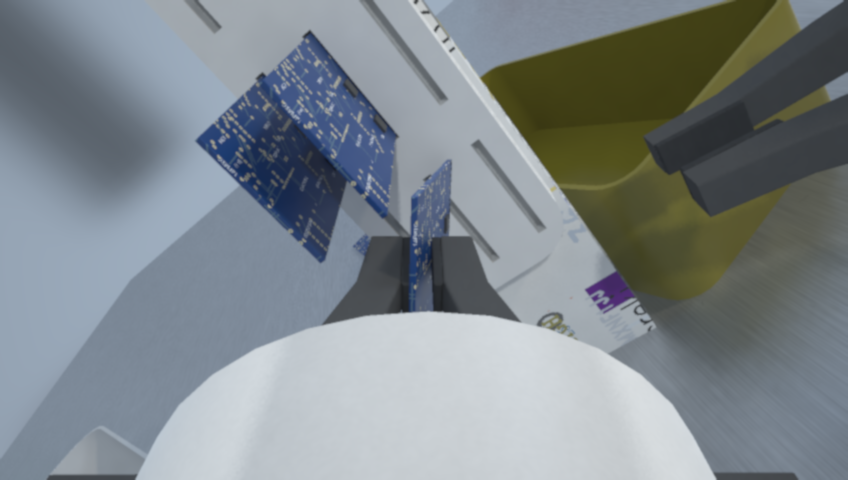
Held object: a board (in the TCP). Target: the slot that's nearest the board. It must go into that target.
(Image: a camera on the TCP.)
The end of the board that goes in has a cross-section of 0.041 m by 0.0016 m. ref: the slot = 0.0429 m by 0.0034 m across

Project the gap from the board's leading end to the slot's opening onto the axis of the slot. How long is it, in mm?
5.9 mm

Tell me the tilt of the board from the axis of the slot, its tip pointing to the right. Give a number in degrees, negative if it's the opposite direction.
8

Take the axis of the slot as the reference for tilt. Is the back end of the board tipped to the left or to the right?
left

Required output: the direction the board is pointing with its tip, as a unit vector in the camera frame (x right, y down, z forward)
[0.17, -0.27, 0.95]

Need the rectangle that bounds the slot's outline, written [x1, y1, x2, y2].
[422, 173, 500, 262]

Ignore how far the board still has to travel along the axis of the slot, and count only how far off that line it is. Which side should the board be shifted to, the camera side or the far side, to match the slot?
The far side, 4.6 mm.

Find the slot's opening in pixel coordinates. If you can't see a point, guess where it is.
(462, 220)

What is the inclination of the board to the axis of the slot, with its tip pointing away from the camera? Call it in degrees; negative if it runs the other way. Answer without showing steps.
15

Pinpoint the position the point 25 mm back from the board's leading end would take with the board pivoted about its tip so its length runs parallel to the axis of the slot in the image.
(451, 255)

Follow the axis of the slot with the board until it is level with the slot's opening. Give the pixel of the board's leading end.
(446, 211)

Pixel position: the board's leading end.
(447, 218)

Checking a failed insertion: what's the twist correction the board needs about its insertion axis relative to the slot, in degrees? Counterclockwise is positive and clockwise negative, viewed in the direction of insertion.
38°

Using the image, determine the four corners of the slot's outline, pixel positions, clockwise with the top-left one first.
(422, 179), (430, 173), (500, 258), (492, 262)
